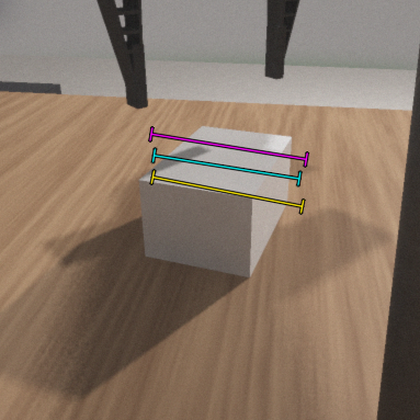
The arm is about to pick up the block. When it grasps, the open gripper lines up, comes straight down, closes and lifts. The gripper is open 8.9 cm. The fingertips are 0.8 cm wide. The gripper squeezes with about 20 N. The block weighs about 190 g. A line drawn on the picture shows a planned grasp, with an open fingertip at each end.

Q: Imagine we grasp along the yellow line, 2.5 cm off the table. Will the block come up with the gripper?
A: Yes.
